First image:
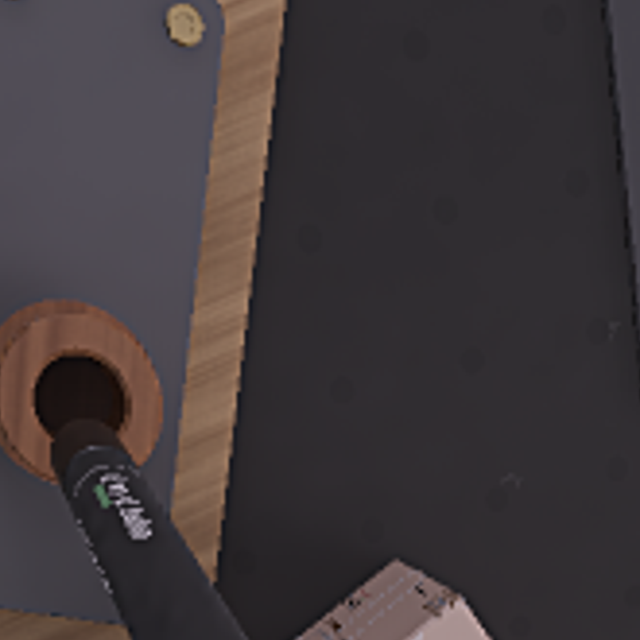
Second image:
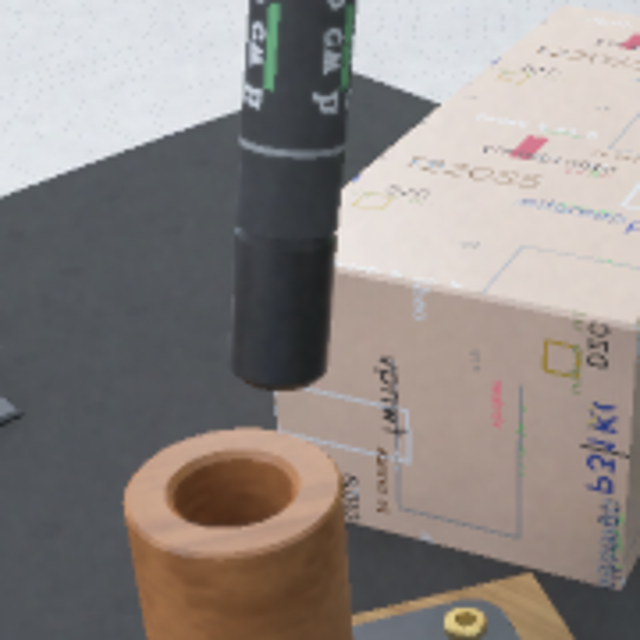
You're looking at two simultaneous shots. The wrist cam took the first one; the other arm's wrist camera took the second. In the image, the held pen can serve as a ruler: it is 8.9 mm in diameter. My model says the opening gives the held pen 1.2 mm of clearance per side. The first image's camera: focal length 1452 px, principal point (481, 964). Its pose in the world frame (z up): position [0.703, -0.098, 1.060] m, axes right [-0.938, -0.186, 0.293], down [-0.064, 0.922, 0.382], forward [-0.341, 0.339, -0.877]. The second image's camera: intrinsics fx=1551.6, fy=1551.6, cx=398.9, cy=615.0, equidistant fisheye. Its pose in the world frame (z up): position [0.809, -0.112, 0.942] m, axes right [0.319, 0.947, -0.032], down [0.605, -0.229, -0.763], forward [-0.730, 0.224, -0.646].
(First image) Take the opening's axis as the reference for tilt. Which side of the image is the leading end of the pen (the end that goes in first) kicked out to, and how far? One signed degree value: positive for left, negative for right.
4°
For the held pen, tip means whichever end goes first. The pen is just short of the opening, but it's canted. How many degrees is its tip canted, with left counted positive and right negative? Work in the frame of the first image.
+4°
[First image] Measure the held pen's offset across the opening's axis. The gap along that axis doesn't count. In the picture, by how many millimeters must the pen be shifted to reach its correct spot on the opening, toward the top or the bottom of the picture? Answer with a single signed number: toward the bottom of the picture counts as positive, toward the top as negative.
-5.4 mm
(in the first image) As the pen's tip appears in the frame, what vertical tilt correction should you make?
Tip tilted down
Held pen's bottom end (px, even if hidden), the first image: (86, 455)
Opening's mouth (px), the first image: (80, 403)
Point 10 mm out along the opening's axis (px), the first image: (84, 406)
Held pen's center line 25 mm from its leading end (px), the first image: (119, 515)
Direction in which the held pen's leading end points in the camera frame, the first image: [-0.35, -0.53, 0.77]
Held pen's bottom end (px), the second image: (277, 376)
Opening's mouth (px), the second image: (232, 487)
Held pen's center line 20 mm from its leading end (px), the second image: (291, 162)
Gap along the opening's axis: 10.4 mm
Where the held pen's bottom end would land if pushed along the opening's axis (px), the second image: (286, 470)
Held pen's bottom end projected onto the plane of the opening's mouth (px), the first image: (82, 448)
